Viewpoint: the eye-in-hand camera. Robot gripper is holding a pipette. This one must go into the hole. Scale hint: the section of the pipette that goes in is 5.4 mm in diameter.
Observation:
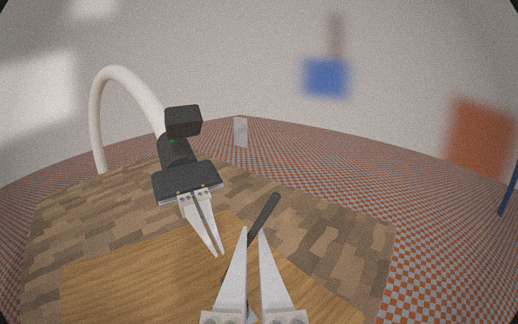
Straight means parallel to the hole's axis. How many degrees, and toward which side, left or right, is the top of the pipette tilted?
24 degrees, right
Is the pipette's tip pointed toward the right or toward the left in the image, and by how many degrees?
Toward the left, 24°
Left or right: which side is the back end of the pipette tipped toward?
Right
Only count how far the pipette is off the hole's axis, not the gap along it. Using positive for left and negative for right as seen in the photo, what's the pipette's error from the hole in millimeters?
+1.7 mm
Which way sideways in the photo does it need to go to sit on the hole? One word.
right
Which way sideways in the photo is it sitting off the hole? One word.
left
